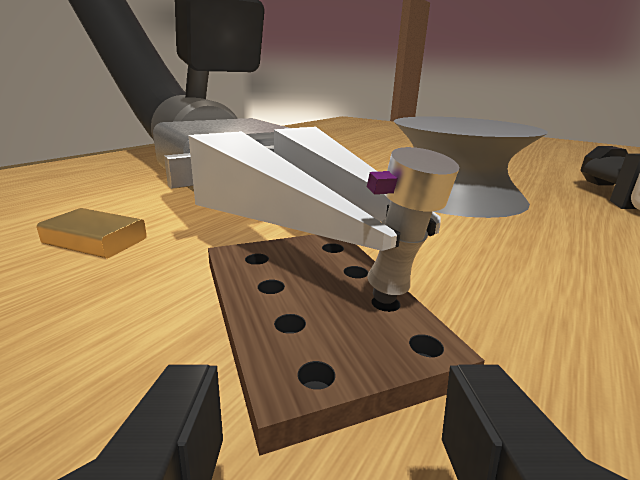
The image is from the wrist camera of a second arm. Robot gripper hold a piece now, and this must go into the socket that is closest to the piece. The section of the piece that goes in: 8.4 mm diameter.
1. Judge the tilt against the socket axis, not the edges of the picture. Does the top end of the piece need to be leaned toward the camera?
No
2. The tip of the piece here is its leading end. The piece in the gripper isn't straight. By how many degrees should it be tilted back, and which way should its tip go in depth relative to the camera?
8.1°, tip toward the camera
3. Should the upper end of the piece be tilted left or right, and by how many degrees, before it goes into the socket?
Left, 7.3 degrees
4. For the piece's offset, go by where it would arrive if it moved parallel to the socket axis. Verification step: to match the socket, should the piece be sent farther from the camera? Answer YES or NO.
NO
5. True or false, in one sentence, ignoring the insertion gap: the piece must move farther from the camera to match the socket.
False, it must not move farther from the camera.
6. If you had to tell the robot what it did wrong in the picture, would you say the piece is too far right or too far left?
I'd say it's too far left.
